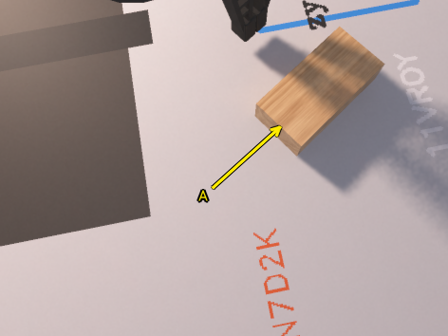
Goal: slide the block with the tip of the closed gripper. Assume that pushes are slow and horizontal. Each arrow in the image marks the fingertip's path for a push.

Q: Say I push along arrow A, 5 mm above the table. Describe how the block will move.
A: It slides along with almost no turn.
